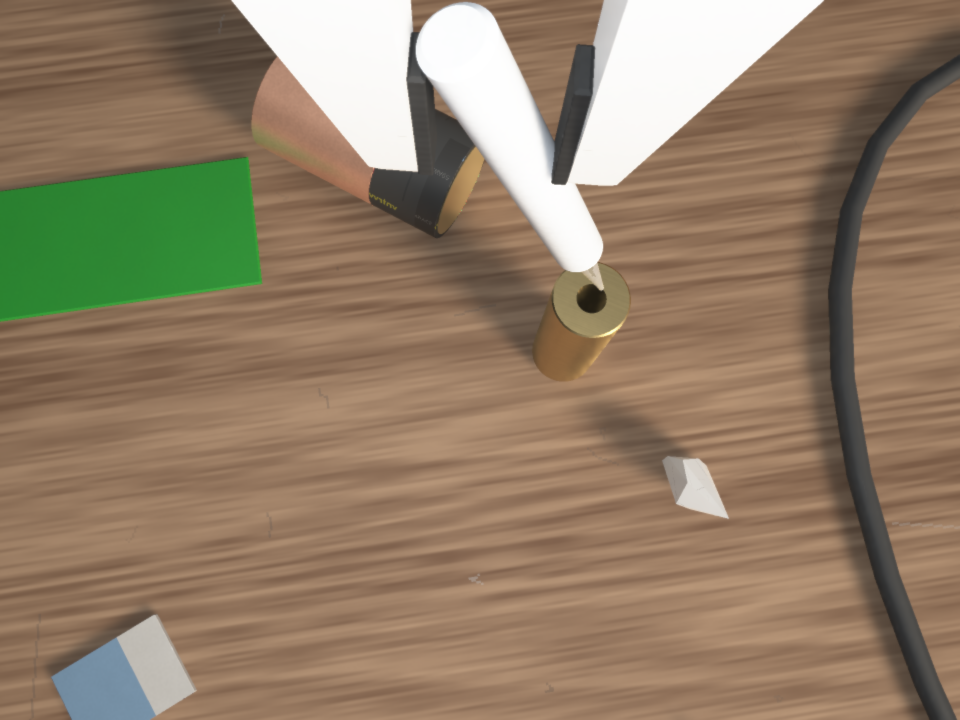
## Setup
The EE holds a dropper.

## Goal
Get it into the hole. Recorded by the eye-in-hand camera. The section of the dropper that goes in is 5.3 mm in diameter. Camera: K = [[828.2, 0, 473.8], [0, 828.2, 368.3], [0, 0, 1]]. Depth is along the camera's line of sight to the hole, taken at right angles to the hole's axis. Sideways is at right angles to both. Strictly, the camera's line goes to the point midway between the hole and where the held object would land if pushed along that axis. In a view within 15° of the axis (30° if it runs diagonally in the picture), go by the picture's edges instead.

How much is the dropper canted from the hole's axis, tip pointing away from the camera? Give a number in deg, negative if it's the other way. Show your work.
Tip at x=601, y=287
50 mm back along its center line: x=550, y=202
If it were straight, that would be at x=653, y=195
The difference has a component of 46.9 px nearer to the camera
At about 6.02 px/mm, that's 46.9 / 6.02 = 7.8 mm
Its tail end leans asin(7.8 / 50) = 9° that way, so its tip points further from the camera
Answer: 9

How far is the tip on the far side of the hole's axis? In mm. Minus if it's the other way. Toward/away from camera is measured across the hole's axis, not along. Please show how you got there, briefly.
Tip at x=601, y=287, hole at x=591, y=298
Gap along the axis ≈ 14.9 mm
Pushed straight in, it lands at x=590, y=306
Its miss has a component of 7.1 px nearer to the camera
Scale that way ≈ 4.14 px/mm
Offset = 7.1 / 4.14 = 1.7 mm
Answer: -1.7

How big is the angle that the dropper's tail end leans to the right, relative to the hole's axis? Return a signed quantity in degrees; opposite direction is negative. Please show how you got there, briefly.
Tip at x=601, y=287
50 mm back along its center line: x=550, y=202
If it were straight, that would be at x=653, y=195
The difference has a component of 86.8 px to the left
At about 6.39 px/mm, that's 86.8 / 6.39 = 13.6 mm
Its tail end leans asin(13.6 / 50) = 16° that way, so its tip points to the right
Answer: -16

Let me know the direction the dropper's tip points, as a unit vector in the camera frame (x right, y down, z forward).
[0.30, 0.18, 0.94]

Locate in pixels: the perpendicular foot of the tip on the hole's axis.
x=601, y=279
